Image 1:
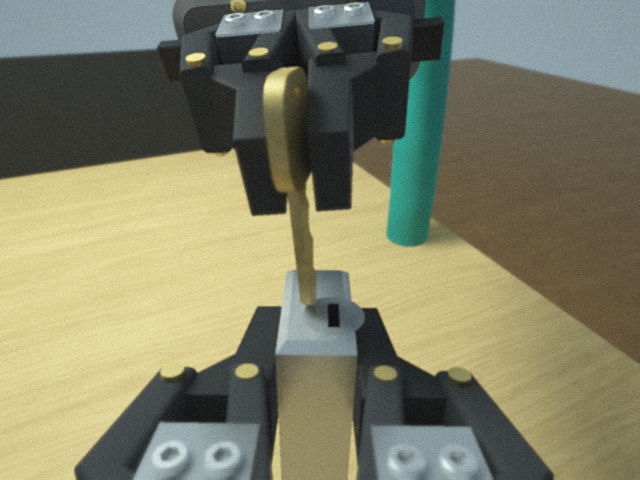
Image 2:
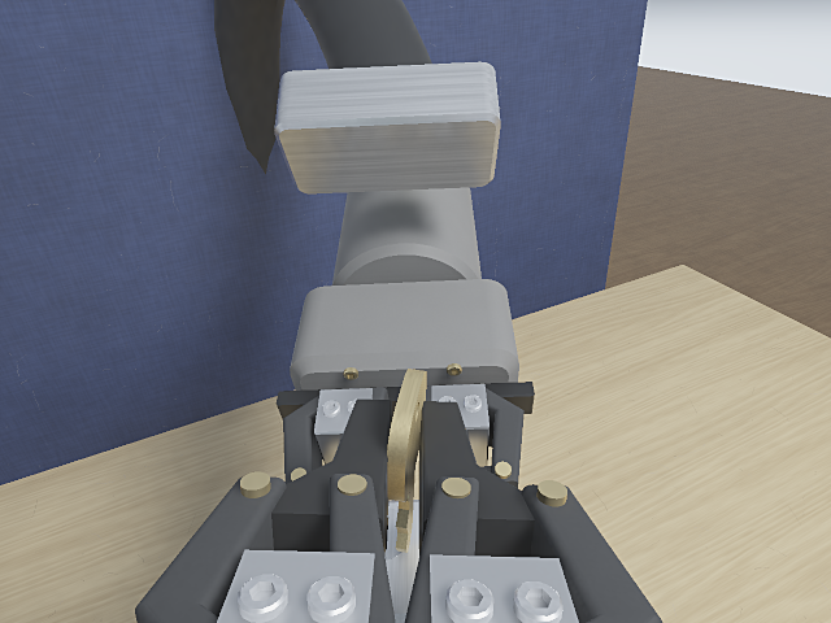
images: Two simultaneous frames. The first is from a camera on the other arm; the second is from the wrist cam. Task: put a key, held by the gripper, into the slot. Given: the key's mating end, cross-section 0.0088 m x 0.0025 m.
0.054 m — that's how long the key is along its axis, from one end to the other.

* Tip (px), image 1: [310, 302]
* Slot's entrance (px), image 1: [333, 315]
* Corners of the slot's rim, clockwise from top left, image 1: [327, 303], [338, 303], [340, 327], [327, 327]
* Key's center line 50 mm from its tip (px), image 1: [287, 92]
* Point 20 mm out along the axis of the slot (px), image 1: [336, 242]
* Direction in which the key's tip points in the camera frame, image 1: [0.08, 0.89, 0.46]
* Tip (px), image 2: [403, 547]
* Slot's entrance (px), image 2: [382, 533]
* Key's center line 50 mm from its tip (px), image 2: [408, 408]
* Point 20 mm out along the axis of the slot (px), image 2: [373, 484]
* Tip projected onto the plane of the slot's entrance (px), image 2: [403, 548]
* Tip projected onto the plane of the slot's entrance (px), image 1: [310, 303]
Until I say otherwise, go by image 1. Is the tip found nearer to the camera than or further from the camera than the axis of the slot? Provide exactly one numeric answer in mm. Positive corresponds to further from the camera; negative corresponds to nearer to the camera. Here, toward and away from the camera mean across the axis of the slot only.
4.2
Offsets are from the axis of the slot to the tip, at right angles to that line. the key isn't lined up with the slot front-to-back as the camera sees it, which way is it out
back, away from the camera
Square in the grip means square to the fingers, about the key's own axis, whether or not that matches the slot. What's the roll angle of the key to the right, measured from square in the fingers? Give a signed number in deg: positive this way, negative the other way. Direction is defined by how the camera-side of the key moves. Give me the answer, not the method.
-10
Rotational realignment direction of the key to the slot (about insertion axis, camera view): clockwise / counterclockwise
counterclockwise
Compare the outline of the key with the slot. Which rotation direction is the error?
Clockwise
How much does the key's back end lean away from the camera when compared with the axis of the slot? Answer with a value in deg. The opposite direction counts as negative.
1
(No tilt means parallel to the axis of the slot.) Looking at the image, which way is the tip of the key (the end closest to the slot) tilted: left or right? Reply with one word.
right
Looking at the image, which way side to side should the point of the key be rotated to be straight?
Left
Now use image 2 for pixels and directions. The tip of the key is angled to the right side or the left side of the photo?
It is angled to the left side.
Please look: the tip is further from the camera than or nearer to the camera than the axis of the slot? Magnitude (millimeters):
Nearer, 5.2 mm
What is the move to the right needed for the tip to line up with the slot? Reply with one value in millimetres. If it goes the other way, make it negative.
-4.8
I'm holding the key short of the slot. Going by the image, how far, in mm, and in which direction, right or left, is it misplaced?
4.8 mm, right
